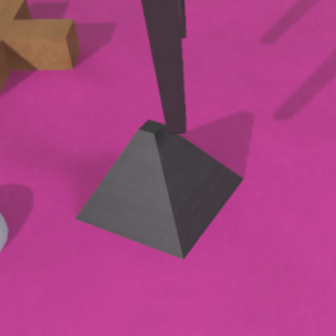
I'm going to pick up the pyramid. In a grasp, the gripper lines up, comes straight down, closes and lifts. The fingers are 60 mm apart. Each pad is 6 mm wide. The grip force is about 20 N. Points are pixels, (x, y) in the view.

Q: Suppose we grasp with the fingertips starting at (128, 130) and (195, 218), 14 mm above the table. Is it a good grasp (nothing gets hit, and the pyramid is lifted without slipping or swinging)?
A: No.
